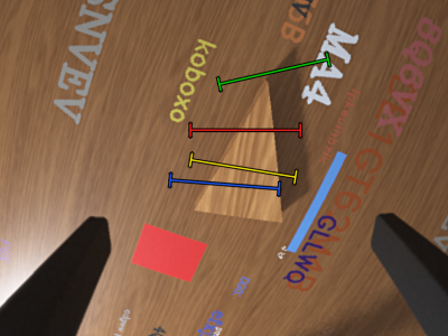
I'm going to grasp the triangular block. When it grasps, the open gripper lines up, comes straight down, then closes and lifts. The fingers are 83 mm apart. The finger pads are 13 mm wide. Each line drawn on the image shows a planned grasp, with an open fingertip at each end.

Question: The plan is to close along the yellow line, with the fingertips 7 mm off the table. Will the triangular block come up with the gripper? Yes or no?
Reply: Yes
